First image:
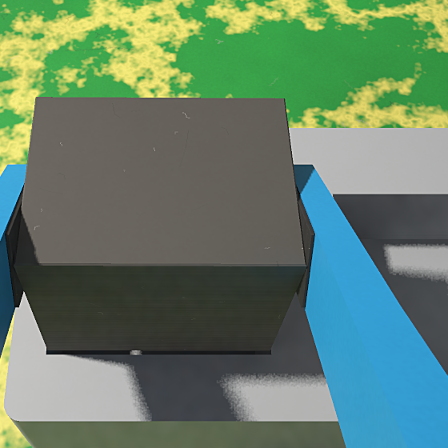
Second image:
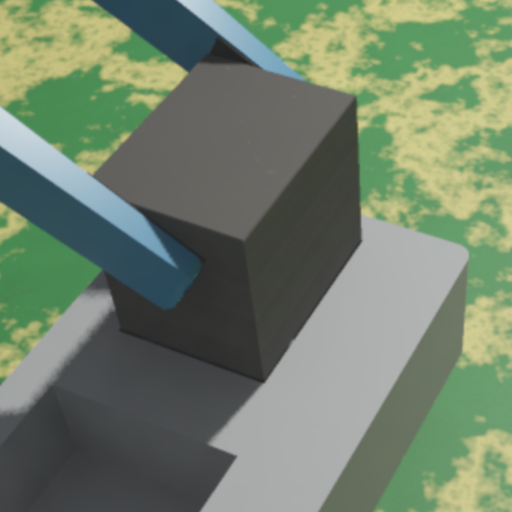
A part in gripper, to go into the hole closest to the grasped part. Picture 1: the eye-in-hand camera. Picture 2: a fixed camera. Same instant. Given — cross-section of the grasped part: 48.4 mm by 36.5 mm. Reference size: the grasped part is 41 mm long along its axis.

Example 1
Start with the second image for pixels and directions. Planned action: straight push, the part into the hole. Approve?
Yes. It's lined up and straight, so guide it straight in.

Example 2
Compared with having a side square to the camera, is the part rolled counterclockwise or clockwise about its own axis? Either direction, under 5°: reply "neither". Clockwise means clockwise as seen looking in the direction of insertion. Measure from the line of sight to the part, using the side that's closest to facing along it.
clockwise
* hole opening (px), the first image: [158, 277]
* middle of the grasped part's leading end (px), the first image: [158, 275]
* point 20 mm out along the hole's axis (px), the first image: [158, 235]
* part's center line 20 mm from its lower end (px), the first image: [159, 232]
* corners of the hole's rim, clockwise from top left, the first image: [59, 208], [258, 208], [271, 354], [45, 354]
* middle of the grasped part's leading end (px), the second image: [245, 282]
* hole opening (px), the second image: [245, 283]
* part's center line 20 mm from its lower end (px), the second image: [235, 218]
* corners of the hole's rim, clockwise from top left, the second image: [228, 197], [363, 239], [264, 383], [118, 330]
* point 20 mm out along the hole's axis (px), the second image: [235, 218]
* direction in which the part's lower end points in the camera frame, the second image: [0.01, 0.62, 0.79]
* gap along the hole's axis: 0.4 mm
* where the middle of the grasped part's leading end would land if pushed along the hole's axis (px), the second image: [245, 284]
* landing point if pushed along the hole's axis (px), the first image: [158, 276]
